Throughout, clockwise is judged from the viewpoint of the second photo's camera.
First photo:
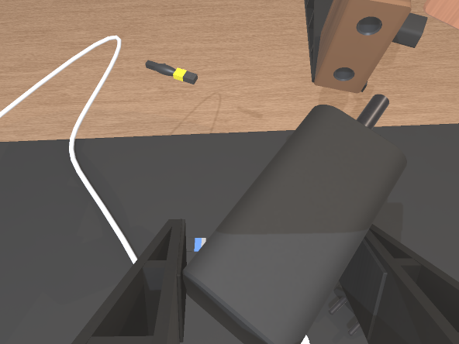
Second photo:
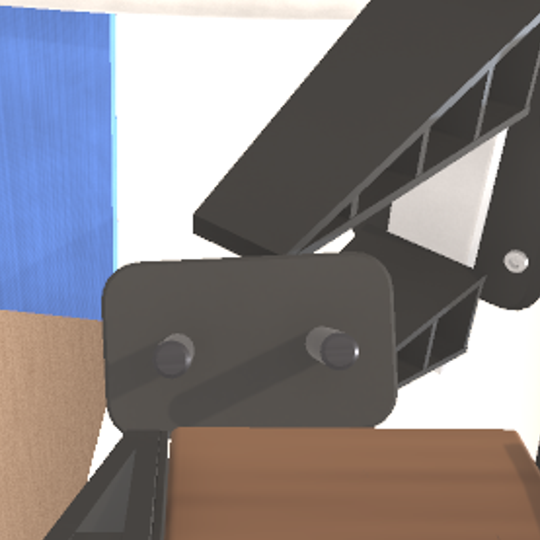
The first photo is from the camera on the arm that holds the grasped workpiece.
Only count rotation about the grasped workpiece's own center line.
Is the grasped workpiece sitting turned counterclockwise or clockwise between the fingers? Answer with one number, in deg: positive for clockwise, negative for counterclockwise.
-4
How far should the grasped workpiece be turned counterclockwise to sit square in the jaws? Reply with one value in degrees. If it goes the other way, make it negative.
-4
